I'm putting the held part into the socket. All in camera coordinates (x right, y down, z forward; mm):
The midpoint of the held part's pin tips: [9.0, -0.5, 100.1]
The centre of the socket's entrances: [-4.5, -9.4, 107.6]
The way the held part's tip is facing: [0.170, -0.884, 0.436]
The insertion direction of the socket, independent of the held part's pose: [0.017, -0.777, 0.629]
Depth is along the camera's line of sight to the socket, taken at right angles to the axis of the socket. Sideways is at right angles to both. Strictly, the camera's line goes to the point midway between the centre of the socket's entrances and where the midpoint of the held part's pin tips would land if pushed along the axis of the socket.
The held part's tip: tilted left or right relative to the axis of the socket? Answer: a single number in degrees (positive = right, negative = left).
+9

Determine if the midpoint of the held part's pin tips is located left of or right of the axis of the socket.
right

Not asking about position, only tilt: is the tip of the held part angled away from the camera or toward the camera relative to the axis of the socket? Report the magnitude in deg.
toward, 13°
